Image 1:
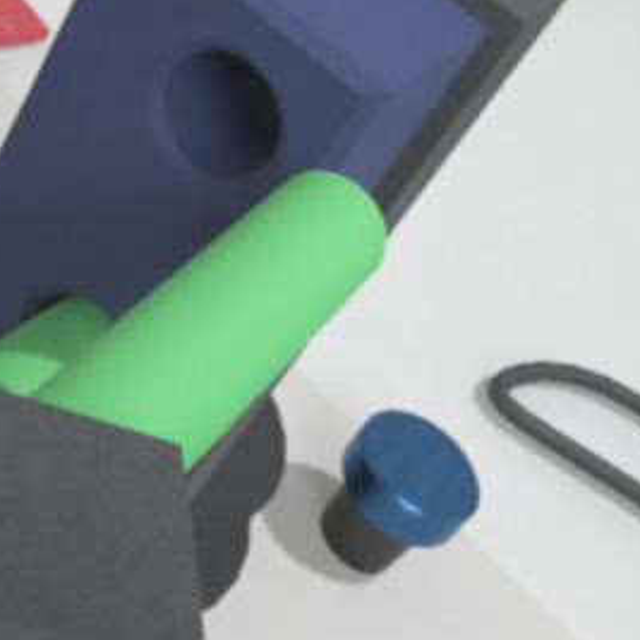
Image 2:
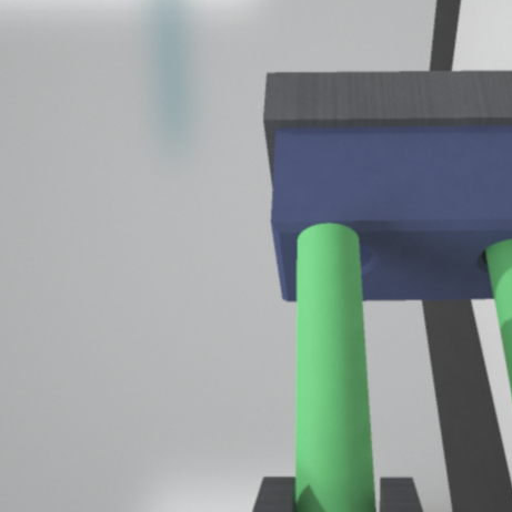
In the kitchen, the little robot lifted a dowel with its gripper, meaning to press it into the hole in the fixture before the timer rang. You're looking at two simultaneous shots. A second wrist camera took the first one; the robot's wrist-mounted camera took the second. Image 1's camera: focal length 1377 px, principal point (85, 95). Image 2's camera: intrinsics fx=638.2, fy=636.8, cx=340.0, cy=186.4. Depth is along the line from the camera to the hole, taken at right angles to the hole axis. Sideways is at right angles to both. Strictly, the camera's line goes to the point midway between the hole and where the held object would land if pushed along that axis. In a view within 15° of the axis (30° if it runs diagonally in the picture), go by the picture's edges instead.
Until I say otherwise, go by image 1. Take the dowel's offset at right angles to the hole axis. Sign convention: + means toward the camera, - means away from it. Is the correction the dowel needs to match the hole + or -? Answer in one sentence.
The correction is -.

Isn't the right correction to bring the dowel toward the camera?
No

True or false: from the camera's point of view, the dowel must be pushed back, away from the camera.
True

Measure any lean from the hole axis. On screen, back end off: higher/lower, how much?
Lower, 3°

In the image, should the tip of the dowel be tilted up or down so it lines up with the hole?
down

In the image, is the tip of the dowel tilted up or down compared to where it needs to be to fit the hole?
up

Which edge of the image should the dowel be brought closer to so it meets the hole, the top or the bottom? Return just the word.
top
